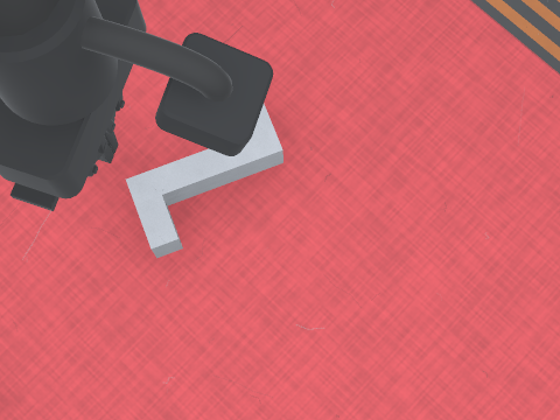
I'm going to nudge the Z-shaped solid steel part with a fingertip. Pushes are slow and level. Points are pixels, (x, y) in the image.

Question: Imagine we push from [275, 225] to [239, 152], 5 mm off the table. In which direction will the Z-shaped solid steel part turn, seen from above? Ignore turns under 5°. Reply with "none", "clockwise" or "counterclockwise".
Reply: counterclockwise
